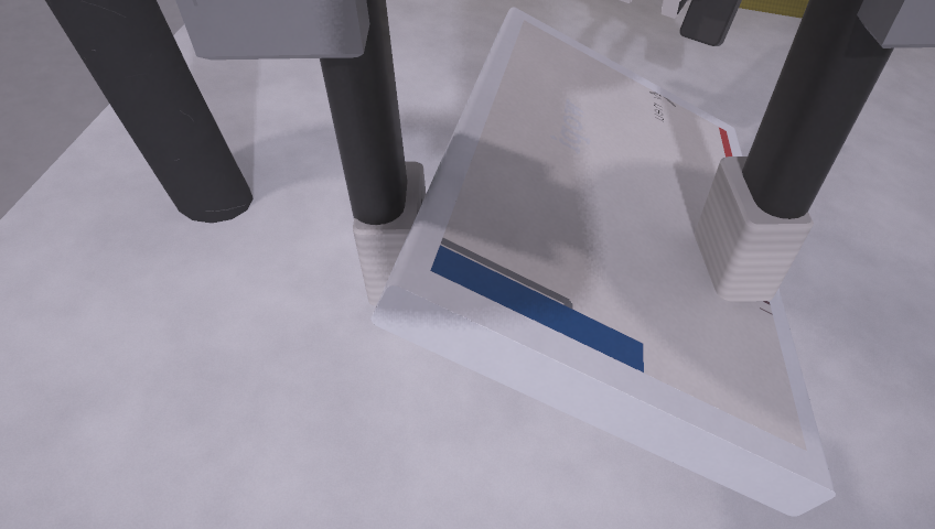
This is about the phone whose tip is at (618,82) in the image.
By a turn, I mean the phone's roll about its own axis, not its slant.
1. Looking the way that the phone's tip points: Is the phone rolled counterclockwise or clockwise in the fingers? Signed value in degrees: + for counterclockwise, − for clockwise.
-26
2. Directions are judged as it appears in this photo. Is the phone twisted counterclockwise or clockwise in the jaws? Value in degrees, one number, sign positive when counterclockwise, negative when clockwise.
-26
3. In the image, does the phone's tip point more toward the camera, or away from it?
away
